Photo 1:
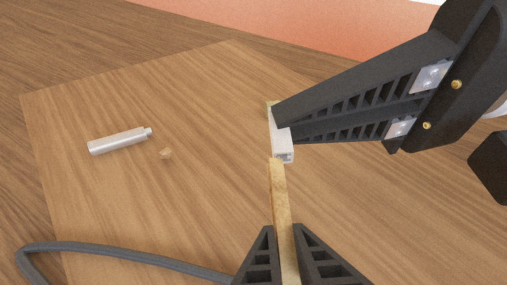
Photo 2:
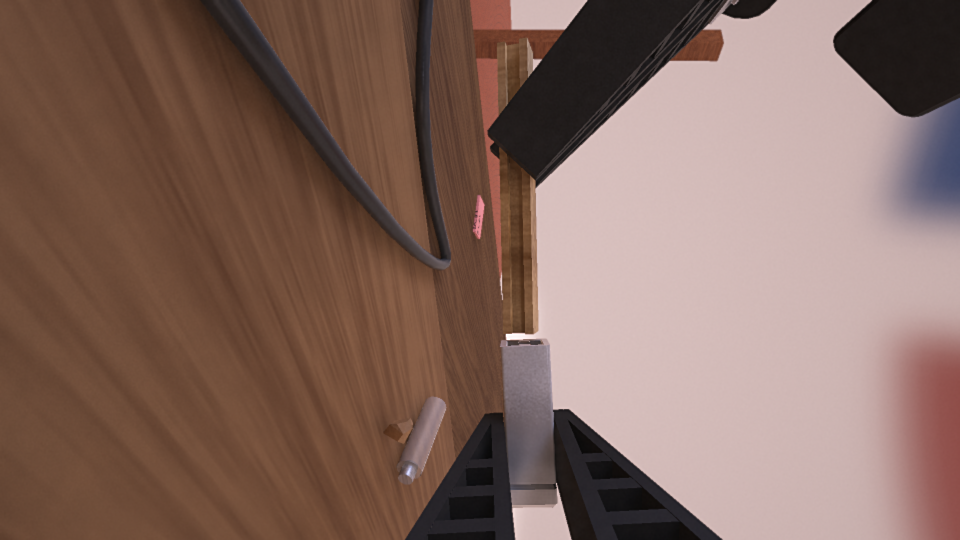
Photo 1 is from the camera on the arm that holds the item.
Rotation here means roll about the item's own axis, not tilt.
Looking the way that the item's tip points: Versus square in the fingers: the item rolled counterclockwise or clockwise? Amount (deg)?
Clockwise, 13°
